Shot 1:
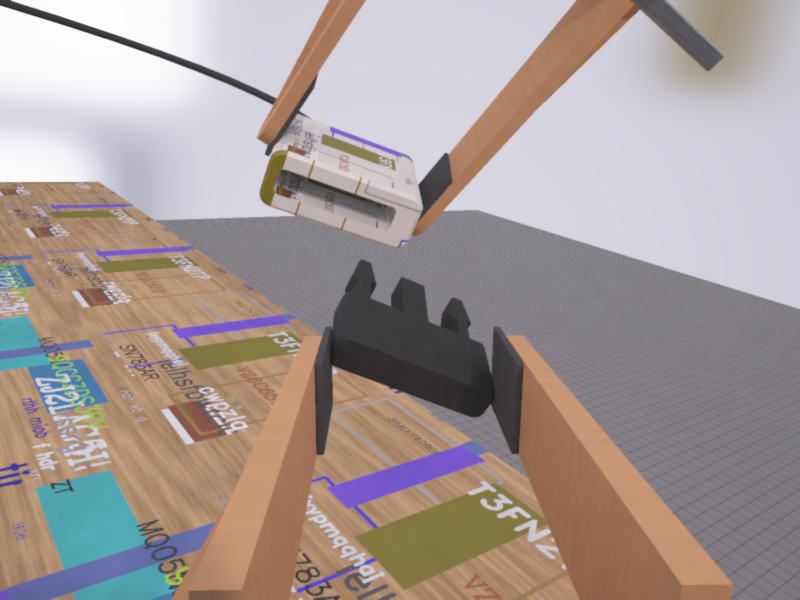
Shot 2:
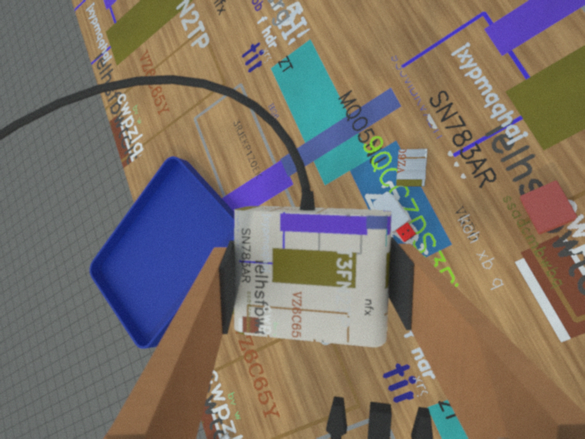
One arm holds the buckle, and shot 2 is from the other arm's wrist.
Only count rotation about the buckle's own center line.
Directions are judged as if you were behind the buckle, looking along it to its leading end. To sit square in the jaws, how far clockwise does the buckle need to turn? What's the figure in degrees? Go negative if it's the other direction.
-25
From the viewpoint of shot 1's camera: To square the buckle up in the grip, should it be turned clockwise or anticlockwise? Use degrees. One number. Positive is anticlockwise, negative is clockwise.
25
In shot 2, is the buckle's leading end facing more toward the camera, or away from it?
Toward
